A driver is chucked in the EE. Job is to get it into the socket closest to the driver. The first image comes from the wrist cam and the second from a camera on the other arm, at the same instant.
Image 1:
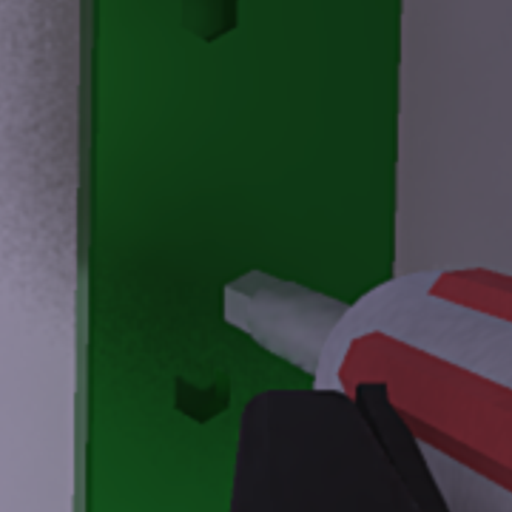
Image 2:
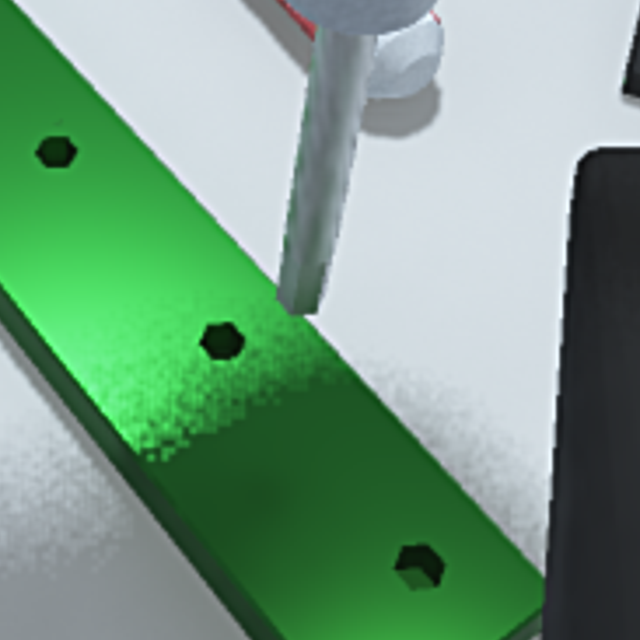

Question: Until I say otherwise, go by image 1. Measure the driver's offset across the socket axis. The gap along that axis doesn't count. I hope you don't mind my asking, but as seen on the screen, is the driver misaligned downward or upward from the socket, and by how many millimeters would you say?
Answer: Upward, 10.4 mm
